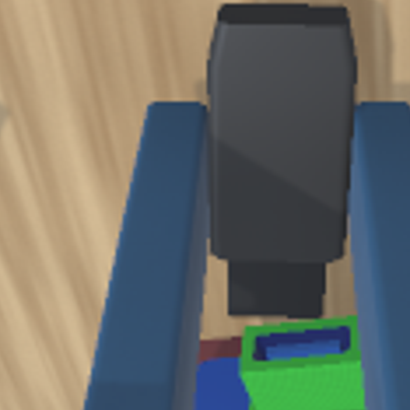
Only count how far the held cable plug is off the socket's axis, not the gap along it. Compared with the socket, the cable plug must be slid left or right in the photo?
Right
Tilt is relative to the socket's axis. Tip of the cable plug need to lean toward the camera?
No
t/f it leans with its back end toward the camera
false
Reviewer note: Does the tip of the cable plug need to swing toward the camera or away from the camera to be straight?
The tip needs to swing 6° away from the camera.
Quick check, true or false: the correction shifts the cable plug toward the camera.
True
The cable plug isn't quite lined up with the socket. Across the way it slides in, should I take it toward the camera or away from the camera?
toward
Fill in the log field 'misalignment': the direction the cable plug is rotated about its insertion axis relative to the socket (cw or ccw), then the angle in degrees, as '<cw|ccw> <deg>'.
ccw 4
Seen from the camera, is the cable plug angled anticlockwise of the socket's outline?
Yes
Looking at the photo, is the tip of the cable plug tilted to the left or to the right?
To the left.
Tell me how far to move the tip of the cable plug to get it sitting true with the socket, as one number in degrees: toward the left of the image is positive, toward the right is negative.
-17°
